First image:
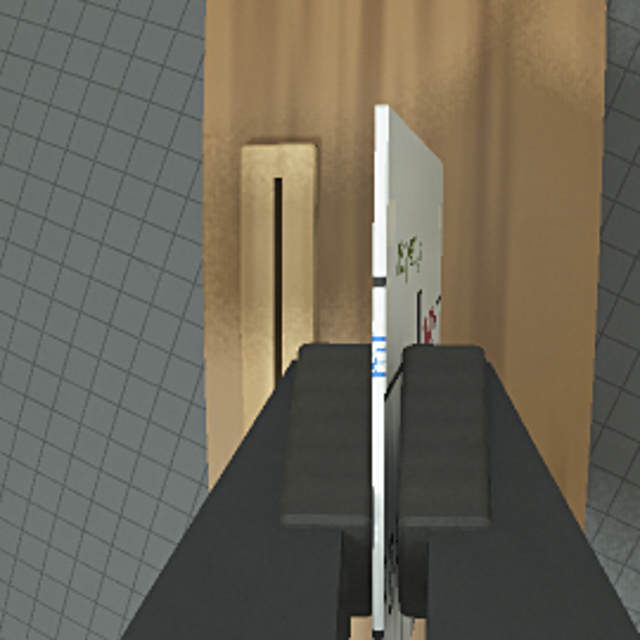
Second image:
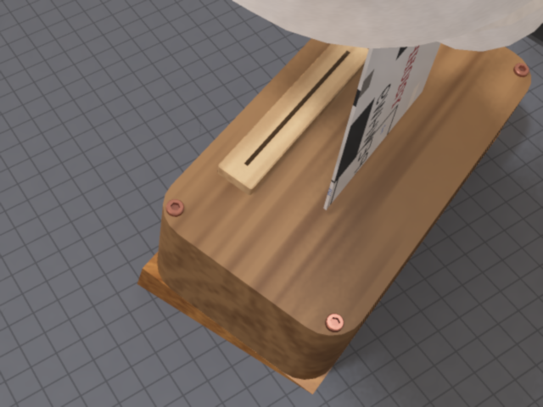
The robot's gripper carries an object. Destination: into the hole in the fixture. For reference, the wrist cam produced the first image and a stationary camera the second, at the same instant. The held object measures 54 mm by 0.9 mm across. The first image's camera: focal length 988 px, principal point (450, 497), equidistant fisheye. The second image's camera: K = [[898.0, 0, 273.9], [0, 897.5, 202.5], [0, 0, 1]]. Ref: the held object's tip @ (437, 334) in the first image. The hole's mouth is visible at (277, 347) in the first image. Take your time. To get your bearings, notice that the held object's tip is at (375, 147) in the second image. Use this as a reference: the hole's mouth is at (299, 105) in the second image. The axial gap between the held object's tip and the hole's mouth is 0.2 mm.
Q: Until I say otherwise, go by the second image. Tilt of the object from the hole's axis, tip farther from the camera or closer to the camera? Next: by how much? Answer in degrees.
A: 1 degree closer

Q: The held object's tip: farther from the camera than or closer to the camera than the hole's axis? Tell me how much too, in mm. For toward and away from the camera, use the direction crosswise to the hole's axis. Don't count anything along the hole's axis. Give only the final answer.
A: 4.7 mm closer

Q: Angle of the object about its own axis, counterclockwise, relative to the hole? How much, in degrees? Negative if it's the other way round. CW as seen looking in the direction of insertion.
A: 0

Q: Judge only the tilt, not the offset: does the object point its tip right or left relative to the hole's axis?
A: Right
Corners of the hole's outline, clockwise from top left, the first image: (273, 183), (281, 183), (284, 505), (276, 505)
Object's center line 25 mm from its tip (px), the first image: (427, 357)
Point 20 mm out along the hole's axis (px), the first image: (257, 367)
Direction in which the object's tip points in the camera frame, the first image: [0.04, -0.28, 0.96]
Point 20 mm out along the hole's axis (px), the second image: (312, 63)
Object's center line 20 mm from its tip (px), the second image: (389, 105)
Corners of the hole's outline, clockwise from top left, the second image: (345, 52), (348, 54), (249, 163), (245, 161)
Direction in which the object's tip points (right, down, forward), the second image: [-0.10, 0.52, 0.85]
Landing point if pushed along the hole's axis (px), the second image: (374, 147)
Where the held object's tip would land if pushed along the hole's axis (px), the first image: (437, 334)
